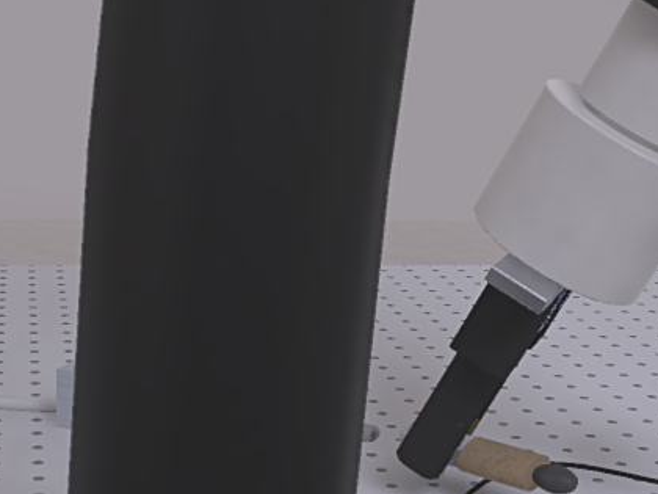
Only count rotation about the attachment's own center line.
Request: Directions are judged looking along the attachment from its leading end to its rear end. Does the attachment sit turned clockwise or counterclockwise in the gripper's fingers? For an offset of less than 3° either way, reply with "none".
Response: Clockwise
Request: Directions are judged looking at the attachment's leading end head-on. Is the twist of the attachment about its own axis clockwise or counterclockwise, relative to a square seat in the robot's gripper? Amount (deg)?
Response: Clockwise, 15°
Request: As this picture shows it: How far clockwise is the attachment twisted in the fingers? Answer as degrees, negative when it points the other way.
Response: -15
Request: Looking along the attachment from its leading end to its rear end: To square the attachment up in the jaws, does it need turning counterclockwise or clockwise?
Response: Counterclockwise
